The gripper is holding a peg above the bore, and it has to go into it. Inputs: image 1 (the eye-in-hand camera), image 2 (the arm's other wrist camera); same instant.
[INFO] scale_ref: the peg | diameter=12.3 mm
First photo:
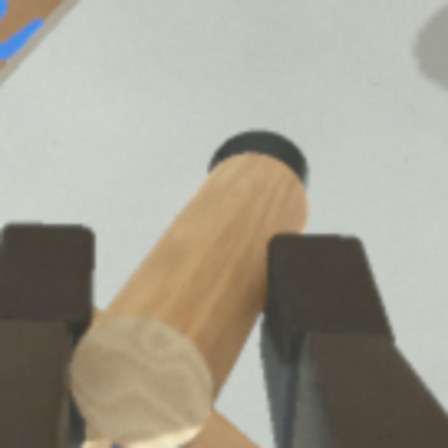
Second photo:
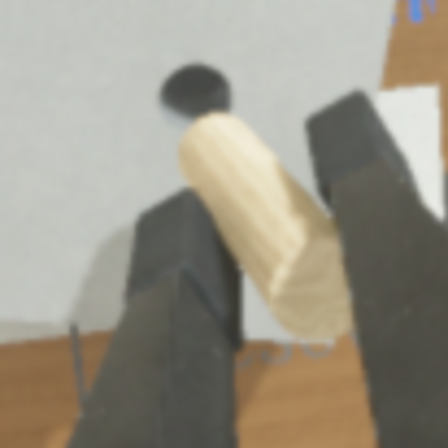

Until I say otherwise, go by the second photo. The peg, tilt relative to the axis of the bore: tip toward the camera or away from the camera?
Away
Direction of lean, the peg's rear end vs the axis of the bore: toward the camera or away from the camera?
Toward
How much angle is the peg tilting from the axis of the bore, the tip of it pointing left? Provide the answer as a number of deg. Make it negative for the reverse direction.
11
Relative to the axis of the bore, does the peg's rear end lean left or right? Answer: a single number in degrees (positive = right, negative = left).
11
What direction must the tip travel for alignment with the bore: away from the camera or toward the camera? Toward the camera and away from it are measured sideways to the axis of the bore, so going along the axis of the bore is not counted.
Toward
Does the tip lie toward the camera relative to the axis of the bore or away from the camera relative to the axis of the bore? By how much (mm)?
Away, 2.7 mm
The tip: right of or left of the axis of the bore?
Right
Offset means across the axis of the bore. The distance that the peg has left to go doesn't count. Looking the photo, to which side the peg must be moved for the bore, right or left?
Left
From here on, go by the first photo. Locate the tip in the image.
(253, 205)
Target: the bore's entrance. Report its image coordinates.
(258, 178)
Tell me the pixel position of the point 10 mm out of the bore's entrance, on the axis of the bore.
(257, 207)
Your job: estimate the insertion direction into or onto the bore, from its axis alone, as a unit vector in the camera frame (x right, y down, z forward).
[0.10, -0.34, 0.94]
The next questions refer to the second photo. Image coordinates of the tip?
(216, 153)
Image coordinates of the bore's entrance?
(195, 99)
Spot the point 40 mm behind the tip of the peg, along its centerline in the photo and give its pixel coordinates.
(300, 260)
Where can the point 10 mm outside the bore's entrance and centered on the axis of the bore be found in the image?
(198, 120)
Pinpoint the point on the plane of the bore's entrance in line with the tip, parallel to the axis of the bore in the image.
(209, 112)
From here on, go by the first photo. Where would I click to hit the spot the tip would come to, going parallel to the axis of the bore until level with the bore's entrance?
(254, 153)
